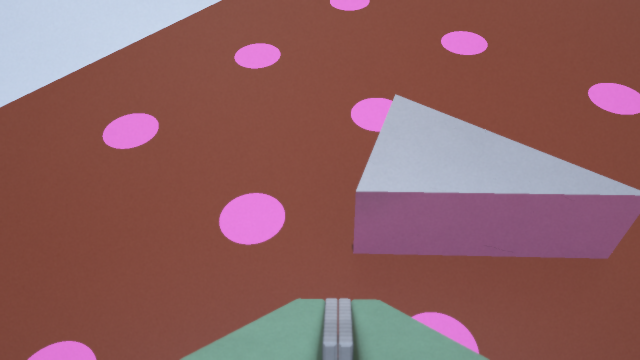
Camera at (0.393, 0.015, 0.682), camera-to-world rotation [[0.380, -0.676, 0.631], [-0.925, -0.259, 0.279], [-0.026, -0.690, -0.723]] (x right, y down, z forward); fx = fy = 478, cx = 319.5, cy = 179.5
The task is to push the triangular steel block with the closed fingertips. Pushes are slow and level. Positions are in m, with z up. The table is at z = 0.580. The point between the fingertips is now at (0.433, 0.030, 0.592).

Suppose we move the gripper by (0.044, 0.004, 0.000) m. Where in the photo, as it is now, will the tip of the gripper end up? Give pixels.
(384, 183)

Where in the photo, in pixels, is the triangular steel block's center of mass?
(452, 189)

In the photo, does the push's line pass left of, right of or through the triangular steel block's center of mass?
Left of it

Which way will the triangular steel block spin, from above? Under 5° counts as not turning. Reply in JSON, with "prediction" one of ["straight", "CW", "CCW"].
{"prediction": "CW"}

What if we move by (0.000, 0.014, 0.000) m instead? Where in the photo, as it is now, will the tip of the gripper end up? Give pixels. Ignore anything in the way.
(274, 314)
